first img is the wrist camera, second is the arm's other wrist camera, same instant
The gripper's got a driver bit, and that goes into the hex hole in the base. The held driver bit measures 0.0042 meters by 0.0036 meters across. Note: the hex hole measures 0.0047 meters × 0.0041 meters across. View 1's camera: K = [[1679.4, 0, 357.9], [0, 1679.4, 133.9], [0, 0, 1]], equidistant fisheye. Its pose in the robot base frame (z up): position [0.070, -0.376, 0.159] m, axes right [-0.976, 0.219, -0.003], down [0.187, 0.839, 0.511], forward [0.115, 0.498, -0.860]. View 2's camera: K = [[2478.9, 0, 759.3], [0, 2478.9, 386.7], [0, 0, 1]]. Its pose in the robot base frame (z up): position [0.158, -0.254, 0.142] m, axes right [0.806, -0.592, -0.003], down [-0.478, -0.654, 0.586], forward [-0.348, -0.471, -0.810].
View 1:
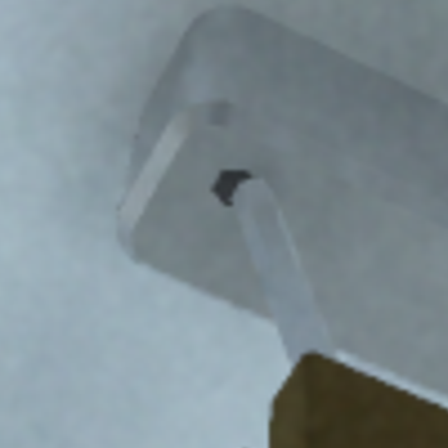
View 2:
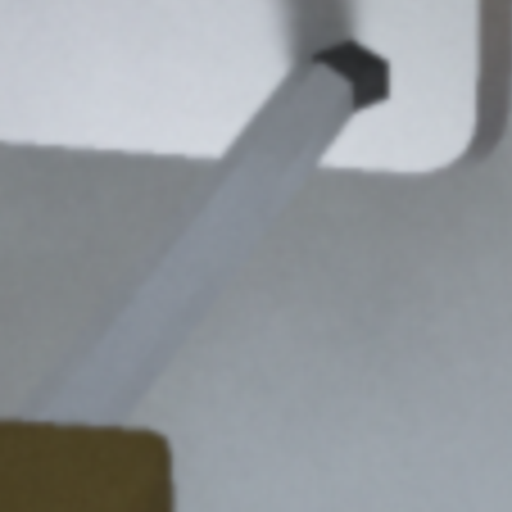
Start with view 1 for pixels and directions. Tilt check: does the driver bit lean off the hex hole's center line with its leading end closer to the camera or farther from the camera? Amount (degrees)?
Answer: Closer, 1°
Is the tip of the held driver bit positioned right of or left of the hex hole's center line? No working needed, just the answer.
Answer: Right
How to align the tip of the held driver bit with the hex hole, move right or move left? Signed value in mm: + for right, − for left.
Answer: -1.6
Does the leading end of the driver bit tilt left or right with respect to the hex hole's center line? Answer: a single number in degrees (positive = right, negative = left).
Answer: -16
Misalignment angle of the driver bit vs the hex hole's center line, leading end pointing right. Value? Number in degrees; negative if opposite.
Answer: -16
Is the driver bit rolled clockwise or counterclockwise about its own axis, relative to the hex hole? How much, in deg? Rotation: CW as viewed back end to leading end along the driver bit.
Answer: 0°
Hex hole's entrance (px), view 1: [235, 188]
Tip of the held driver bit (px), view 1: [251, 193]
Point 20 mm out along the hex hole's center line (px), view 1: [220, 312]
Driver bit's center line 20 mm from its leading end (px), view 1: [300, 323]
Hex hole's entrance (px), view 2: [351, 77]
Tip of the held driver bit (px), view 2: [323, 90]
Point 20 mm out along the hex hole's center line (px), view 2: [295, 277]
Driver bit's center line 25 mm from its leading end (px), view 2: [111, 365]
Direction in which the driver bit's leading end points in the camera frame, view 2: [0.27, -0.61, 0.75]
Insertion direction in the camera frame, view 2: [0.00, -0.59, 0.81]
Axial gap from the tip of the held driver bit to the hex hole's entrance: 0.6 mm
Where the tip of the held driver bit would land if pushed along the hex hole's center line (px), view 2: [325, 85]
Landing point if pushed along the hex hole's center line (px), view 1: [251, 189]
